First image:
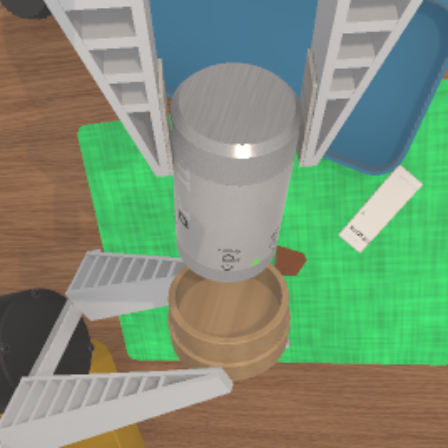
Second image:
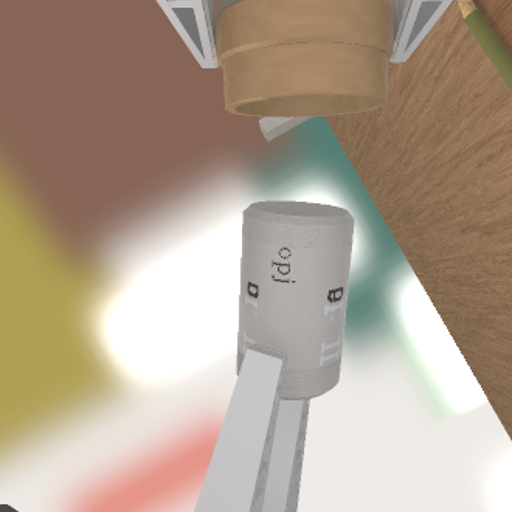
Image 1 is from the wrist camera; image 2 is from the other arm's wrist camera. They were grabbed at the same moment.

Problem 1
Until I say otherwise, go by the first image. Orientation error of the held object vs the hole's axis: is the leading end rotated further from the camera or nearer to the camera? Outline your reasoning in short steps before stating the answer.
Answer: Leading end at (226, 245)
50 mm back along its center line: (235, 118)
If it were straight, that would be at (222, 103)
The difference has a component of 13.6 px nearer to the camera
At about 2.35 px/mm, that's 13.6 / 2.35 = 5.8 mm
Its rear end leans asin(5.8 / 50) = 7° that way, so its leading end points further from the camera
=> Further

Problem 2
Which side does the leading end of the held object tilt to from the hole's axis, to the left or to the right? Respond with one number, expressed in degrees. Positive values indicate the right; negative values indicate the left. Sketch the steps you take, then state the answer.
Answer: Leading end at (226, 245)
50 mm back along its center line: (235, 118)
If it were straight, that would be at (222, 103)
The difference has a component of 13.3 px to the right
At about 3.9 px/mm, that's 13.3 / 3.9 = 3.4 mm
Its rear end leans asin(3.4 / 50) = 4° that way, so its leading end points to the left
=> -4

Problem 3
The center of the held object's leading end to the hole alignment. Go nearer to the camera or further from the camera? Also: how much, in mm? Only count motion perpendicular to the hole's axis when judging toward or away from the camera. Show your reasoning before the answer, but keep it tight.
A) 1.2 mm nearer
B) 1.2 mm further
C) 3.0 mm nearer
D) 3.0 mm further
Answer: The first image: leading end at (226, 245), hole at (228, 294)
The second image: leading end at (299, 208), hole at (305, 107)
Let g be the gap along the axis, d the offset away from the first image's camera, and s the offset to the right in the first image
s ≈ -0.4 mm
In the first image it looks 16.3 mm out along the axis: 0.65 g + 0.76 d = 16.3
In the second image it looks 28.3 mm out along the axis: 0.99 g - 0.03 d + 0.13 s = 28.3
Solving: g = 28.5 mm, d = -3.0 mm
=> D

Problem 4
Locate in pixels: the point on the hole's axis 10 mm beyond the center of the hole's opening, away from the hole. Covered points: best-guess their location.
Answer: (228, 276)

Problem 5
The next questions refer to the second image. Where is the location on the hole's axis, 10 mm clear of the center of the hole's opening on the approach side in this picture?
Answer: (306, 143)

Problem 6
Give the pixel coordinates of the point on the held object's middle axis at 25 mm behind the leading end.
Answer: (293, 288)

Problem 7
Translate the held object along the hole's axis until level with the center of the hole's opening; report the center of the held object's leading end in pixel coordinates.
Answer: (296, 108)

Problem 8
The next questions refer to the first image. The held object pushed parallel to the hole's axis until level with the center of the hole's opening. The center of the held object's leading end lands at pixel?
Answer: (227, 300)

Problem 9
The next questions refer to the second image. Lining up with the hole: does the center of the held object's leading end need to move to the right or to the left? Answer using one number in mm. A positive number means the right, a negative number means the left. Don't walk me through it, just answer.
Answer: 2.8

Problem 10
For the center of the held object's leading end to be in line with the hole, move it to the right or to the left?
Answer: Right

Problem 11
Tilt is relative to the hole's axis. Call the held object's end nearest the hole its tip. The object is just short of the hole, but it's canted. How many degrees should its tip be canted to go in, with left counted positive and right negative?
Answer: +6°

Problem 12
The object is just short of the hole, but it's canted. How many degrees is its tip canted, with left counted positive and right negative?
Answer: -6°
